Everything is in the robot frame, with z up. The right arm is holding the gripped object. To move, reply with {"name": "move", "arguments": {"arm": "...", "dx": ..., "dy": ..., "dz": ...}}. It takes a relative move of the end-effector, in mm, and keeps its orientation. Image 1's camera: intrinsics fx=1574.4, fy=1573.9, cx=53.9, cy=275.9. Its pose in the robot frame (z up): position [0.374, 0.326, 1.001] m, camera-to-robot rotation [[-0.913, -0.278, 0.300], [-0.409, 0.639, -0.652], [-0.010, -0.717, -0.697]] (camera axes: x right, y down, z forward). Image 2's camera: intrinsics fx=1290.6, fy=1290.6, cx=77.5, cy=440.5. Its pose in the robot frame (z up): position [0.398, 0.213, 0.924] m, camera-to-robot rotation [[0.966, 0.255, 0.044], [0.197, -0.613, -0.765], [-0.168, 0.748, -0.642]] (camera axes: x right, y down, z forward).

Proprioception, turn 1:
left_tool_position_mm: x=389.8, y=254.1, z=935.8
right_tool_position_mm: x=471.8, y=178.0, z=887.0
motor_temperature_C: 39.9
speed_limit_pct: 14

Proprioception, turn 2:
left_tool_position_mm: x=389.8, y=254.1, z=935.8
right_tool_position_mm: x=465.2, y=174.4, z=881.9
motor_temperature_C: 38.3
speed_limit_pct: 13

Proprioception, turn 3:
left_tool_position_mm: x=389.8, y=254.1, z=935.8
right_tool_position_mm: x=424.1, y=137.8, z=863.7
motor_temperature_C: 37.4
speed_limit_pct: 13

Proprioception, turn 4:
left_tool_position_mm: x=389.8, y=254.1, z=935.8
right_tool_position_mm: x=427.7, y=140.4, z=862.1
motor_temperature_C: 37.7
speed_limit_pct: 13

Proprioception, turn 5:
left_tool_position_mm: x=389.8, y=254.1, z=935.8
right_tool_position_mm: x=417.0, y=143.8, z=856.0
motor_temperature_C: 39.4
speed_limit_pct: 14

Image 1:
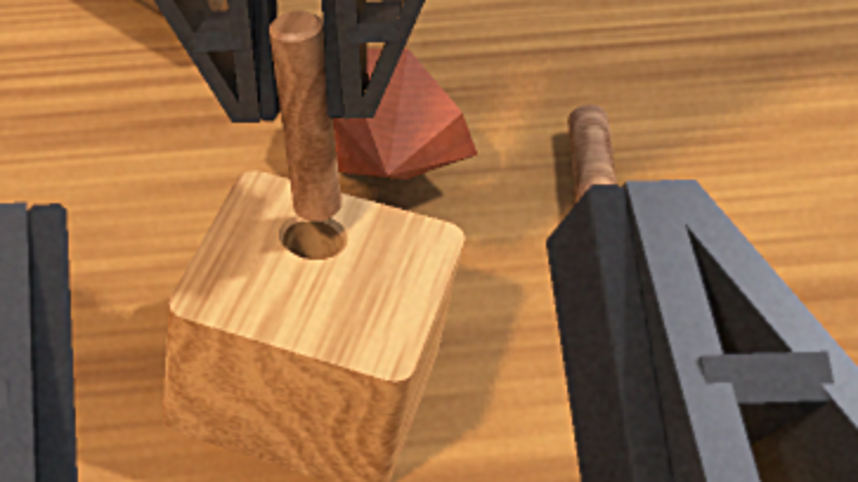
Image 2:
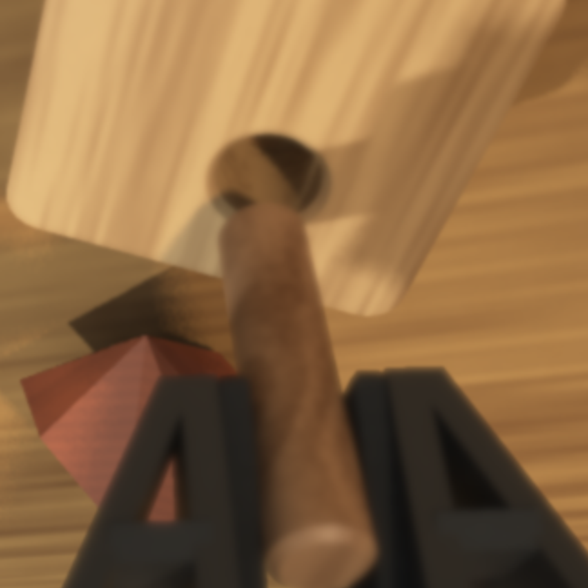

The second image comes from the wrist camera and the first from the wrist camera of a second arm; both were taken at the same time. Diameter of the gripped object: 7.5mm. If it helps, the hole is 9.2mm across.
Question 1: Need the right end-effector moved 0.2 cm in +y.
{"name": "move", "arguments": {"arm": "right", "dx": 0.0, "dy": 2.0, "dz": 0.0}}

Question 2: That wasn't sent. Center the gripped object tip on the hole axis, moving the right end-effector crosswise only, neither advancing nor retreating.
{"name": "move", "arguments": {"arm": "right", "dx": -0.3, "dy": 2.0, "dz": 0.0}}
